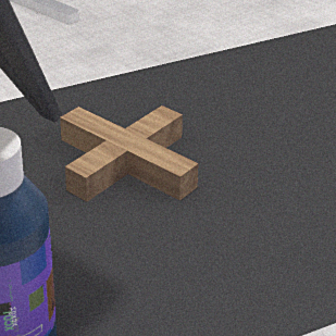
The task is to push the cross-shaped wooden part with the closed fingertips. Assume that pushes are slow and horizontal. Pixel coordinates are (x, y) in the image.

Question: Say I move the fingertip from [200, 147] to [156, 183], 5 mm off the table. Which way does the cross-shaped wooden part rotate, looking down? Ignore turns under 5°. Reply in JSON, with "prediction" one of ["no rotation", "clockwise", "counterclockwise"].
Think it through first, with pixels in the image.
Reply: In the image, it goes mostly left.
The center of mass is at [126, 151].
The push's line passes below the center of mass.
Pushing left, below the center of mass, turns it clockwise.
Answer: {"prediction": "clockwise"}
